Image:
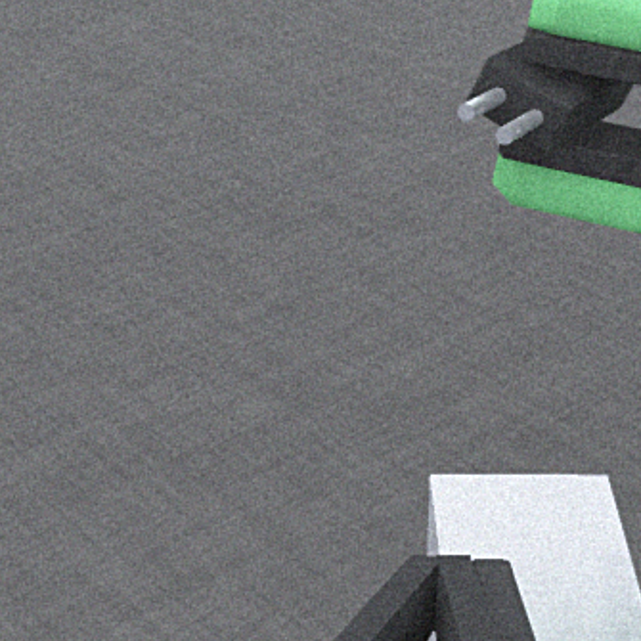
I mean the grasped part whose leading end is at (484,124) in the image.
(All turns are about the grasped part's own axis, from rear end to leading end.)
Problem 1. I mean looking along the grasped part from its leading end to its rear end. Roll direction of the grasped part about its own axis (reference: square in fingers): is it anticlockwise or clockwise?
clockwise
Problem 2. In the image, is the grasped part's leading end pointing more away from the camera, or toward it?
toward
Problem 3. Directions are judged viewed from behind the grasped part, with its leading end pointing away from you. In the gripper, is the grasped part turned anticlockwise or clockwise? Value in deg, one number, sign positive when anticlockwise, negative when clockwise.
14
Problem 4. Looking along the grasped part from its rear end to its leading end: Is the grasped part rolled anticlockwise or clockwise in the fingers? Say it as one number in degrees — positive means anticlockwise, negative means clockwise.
14
